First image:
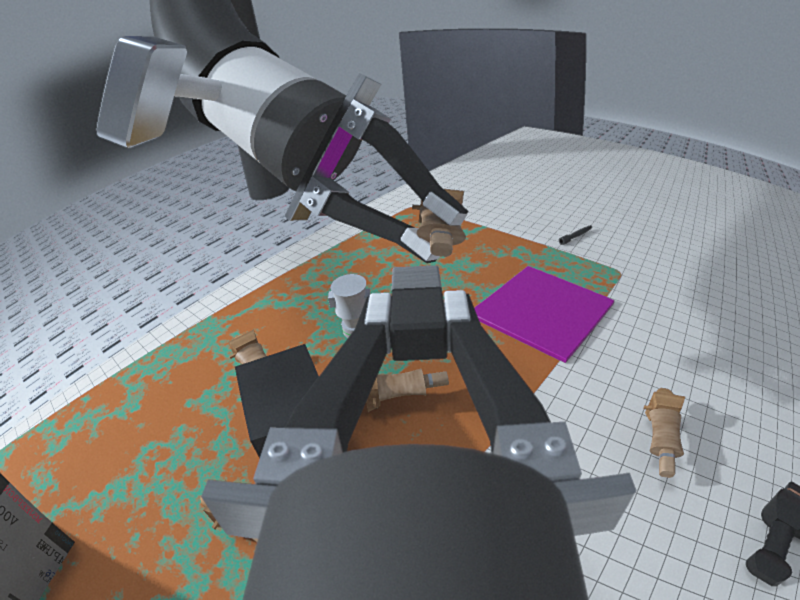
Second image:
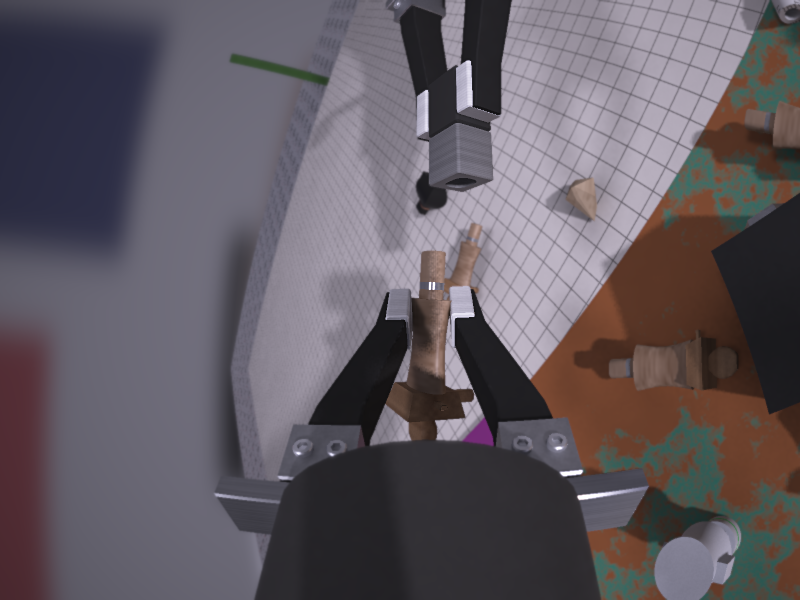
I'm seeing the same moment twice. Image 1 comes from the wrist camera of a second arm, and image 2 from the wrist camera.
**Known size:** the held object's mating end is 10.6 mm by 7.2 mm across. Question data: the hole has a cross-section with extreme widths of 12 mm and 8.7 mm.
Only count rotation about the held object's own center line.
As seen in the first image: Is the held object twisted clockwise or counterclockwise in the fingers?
counterclockwise
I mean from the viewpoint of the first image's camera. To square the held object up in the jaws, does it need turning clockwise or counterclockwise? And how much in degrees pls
clockwise, 25.5 degrees
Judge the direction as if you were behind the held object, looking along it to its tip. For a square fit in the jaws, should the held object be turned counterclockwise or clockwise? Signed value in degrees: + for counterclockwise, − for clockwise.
+25.5
